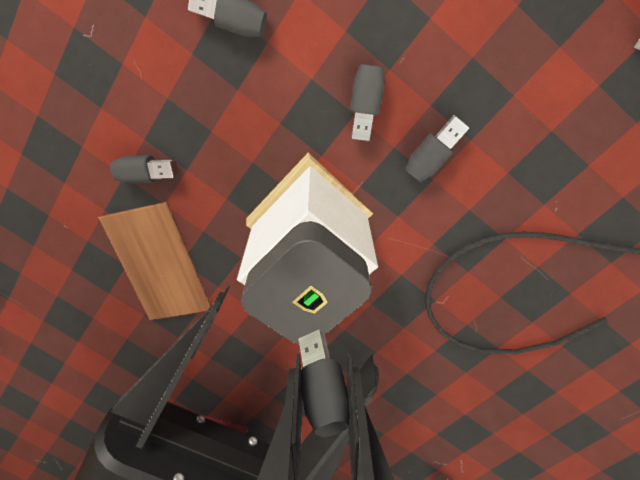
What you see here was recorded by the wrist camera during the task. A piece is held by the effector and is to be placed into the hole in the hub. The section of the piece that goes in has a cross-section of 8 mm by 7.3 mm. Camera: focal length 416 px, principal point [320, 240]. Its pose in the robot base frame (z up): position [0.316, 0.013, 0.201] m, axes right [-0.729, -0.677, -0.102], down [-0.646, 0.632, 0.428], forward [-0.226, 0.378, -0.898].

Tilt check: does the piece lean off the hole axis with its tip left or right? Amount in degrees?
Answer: 11° left
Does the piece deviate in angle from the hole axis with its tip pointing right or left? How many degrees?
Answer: 11° left
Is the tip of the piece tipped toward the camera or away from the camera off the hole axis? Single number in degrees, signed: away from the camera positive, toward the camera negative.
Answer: -12
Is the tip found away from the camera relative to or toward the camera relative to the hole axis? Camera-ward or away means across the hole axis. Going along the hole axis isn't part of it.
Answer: toward
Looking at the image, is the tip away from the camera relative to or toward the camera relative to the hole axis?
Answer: toward
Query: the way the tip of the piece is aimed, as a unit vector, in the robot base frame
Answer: [0.40, -0.03, -0.91]
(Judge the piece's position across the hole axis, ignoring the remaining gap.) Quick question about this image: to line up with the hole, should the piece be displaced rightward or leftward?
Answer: It should be displaced leftward.
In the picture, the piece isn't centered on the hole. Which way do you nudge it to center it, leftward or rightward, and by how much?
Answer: Leftward, 1.1 mm
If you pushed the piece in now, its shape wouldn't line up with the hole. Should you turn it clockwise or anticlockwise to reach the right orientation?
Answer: Turn it anticlockwise.
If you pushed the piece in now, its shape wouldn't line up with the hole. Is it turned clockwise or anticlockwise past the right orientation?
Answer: It's turned clockwise past it.
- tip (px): [313, 338]
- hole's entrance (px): [311, 301]
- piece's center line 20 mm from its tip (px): [324, 392]
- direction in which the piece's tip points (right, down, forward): [-0.18, -0.67, 0.72]
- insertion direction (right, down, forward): [0.00, -0.51, 0.86]
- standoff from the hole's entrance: 21.6 mm
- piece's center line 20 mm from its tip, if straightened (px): [312, 385]
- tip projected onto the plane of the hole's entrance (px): [314, 298]
